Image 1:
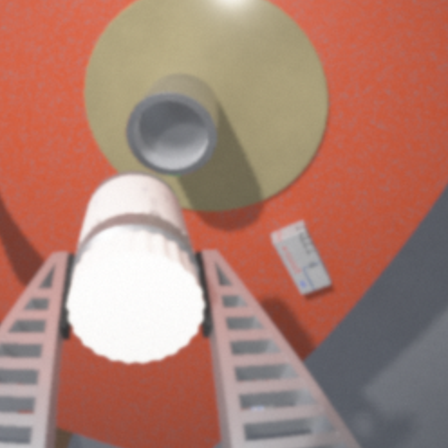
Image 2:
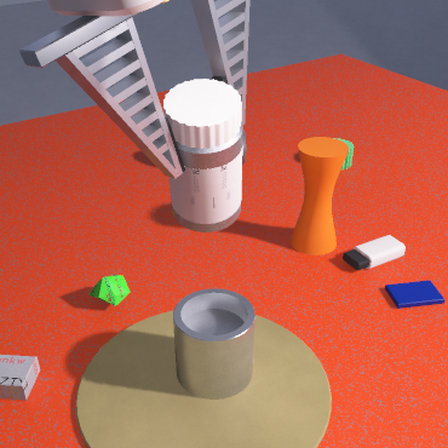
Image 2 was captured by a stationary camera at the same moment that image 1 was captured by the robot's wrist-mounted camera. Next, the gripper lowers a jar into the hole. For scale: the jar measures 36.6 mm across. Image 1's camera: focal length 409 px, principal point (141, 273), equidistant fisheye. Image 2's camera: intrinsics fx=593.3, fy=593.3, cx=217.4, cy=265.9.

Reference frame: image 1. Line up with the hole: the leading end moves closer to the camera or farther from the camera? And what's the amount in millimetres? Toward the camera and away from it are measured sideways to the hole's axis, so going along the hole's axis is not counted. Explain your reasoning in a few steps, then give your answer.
Image 1: leading end at (134, 212), hole at (170, 136)
Image 2: leading end at (206, 209), hole at (214, 313)
Let g be the gap along the axis, d the offset away from image 1's camera, and s the offset to the right in image 1
s ≈ -2.0 mm
In image 1 it looks 33.9 mm out along the axis: 0.38 g + 0.92 d + 0.01 s = 33.9
In image 2 it looks 55.1 mm out along the axis: 0.77 g + 0.56 d - 0.31 s = 55.1
Solving: g = 62.8 mm, d = 10.9 mm
Final answer: 10.9 mm closer
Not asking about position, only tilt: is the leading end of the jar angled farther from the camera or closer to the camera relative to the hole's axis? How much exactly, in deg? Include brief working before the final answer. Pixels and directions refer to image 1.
Leading end at (134, 212)
50 mm back along its center line: (135, 275)
If it were straight, that would be at (99, 297)
The difference has a component of 28.2 px closer to the camera
At about 2.34 px/mm, that's 28.2 / 2.34 = 12.1 mm
Its back end leans asin(12.1 / 50) = 14° that way, so its leading end points farther from the camera
Final answer: 14° farther
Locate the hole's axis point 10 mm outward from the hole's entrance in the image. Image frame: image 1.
(167, 143)
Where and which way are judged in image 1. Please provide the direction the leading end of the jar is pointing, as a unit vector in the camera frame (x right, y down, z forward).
[-0.02, -0.50, 0.86]
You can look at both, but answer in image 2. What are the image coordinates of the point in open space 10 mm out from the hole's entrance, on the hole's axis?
(214, 299)
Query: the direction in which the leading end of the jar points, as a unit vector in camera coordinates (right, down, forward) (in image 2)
[0.01, 0.62, 0.78]
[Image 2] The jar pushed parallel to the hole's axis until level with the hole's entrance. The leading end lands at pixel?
(208, 302)
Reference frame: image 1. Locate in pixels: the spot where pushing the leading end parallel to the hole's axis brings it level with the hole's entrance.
(160, 151)
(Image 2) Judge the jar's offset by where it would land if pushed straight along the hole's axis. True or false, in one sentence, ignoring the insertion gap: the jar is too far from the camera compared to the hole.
True, it is too far from the camera.
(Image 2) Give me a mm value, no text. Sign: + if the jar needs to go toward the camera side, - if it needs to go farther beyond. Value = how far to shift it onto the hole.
10.2
